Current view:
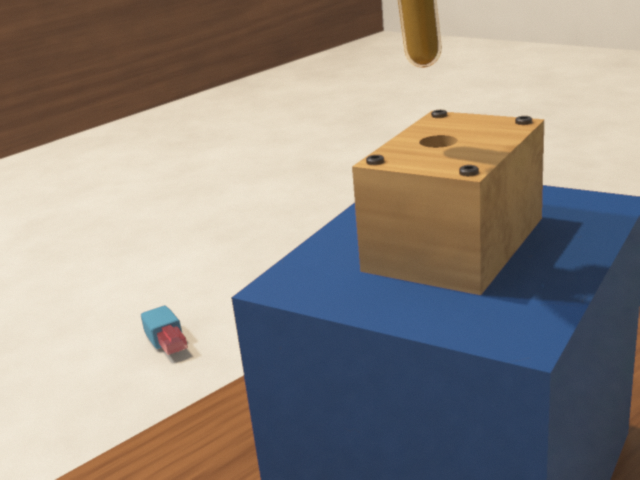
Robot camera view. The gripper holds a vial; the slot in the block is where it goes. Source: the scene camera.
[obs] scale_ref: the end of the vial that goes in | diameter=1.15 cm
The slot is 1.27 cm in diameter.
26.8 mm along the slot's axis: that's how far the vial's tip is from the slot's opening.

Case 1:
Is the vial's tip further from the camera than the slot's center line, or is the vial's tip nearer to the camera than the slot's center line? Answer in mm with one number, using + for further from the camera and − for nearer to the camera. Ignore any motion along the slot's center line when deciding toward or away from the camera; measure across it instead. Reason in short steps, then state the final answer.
Leading end at [425, 66], slot at [438, 141]
Gap along the axis ≈ 26.8 mm
Pushed straight in, it lands at [428, 148]
Its miss has a component of 7.1 px nearer to the camera
Scale that way ≈ 1.01 px/mm
Offset = 7.1 / 1.01 = 7.0 mm
Answer: -7.0
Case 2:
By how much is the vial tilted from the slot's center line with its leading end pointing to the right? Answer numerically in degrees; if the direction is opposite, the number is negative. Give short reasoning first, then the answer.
Leading end at [425, 66]
10 mm back along its center line: [421, 34]
If it were straight, that would be at [423, 34]
The difference has a component of 2.6 px to the left
At about 3.32 px/mm, that's 2.6 / 3.32 = 0.8 mm
Its rear end leans asin(0.8 / 10) = 5° that way, so its leading end points to the right
Answer: 5
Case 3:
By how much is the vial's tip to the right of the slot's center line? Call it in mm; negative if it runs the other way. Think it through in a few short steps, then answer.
Leading end at [425, 66], slot at [438, 141]
Gap along the axis ≈ 26.8 mm
Pushed straight in, it lands at [428, 148]
Its miss has a component of 10.4 px to the left
Scale that way ≈ 3.09 px/mm
Offset = 10.4 / 3.09 = 3.4 mm
Answer: -3.4
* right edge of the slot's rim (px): [457, 140]
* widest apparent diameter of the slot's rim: 39 px
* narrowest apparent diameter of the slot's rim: 13 px
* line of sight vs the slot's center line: 71°
